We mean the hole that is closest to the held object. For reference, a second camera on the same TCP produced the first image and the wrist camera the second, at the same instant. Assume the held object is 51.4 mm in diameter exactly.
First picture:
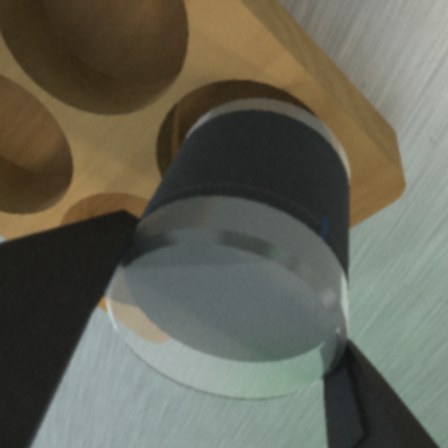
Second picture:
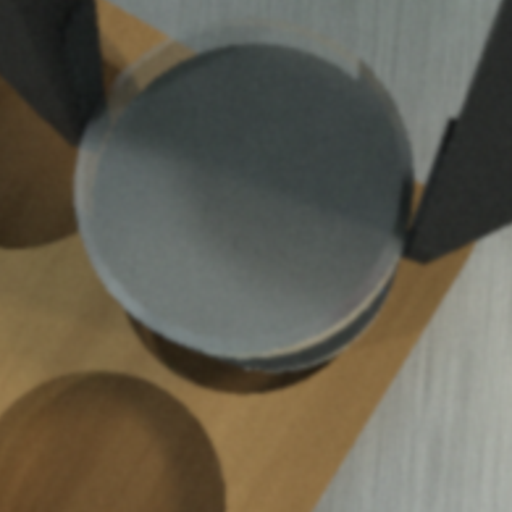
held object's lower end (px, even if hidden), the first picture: [263, 174]
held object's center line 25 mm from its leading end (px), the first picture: [249, 225]
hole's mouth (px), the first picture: [243, 165]
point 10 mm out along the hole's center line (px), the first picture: [238, 182]
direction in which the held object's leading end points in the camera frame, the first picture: [0.19, -0.57, 0.80]
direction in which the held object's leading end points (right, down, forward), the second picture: [0.11, 0.10, 0.99]
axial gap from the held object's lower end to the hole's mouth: 5 mm
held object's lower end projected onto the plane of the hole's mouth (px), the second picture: [276, 254]
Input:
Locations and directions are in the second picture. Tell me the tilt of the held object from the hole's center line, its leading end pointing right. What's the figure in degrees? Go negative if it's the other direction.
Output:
1
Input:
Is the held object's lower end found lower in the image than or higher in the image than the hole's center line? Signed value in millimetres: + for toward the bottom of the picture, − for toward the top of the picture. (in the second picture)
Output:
-2
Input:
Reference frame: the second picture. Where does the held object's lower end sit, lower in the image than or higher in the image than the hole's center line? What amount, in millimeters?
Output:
2 mm higher
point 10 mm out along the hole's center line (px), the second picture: [241, 255]
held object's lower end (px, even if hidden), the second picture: [274, 250]
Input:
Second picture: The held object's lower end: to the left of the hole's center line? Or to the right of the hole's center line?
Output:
right
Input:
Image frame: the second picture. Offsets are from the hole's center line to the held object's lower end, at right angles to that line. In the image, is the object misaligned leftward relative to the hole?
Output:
No
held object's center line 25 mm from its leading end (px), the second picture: [263, 226]
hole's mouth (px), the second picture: [245, 264]
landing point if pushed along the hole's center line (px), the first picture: [265, 165]
